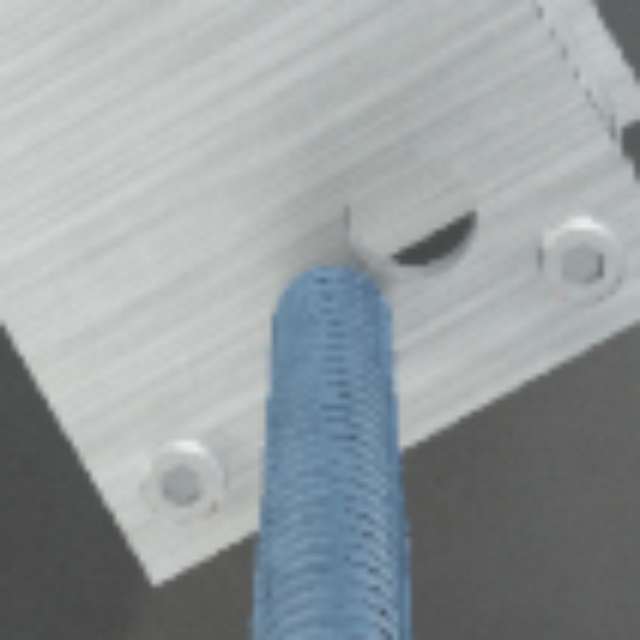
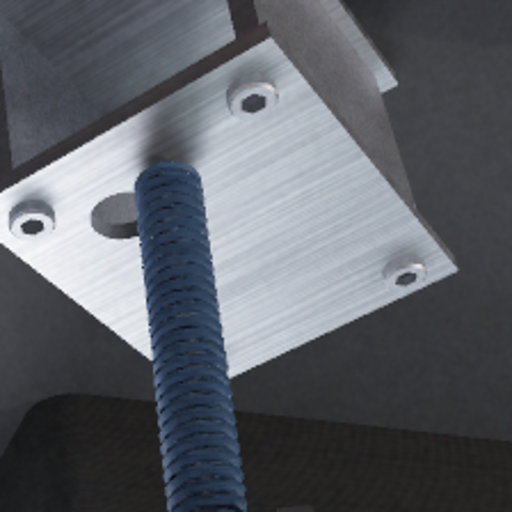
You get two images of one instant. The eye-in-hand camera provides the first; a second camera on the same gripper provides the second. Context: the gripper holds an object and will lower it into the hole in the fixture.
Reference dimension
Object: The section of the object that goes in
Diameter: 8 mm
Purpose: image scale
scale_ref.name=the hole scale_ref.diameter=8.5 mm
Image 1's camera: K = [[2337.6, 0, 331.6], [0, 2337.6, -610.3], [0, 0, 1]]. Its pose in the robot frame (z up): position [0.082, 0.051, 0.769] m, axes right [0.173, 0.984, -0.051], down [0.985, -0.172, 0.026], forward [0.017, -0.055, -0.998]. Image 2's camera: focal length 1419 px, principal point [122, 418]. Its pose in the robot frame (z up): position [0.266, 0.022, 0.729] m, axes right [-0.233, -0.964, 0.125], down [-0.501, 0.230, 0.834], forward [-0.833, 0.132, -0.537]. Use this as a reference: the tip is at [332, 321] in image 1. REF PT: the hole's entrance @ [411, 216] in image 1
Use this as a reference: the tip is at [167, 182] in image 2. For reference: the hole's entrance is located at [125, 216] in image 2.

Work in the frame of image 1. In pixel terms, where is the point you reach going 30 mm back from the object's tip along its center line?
[332, 565]
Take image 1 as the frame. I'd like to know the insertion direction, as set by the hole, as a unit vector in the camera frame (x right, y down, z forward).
[0.05, -0.03, 1.00]
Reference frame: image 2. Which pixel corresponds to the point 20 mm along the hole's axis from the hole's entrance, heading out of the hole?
[147, 353]
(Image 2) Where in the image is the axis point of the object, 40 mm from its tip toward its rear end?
[204, 489]
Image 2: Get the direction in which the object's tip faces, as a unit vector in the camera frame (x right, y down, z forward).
[-0.08, -0.84, 0.53]
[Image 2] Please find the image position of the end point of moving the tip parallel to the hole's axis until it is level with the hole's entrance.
[165, 173]
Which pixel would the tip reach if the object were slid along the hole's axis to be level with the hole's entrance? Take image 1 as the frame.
[333, 312]
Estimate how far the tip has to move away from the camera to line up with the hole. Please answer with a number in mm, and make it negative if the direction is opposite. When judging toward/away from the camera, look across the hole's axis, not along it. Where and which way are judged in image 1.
-6.8
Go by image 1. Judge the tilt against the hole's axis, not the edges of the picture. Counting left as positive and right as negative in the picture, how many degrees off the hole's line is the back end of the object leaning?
-3°
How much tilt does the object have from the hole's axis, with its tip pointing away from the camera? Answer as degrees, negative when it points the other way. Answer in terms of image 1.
1
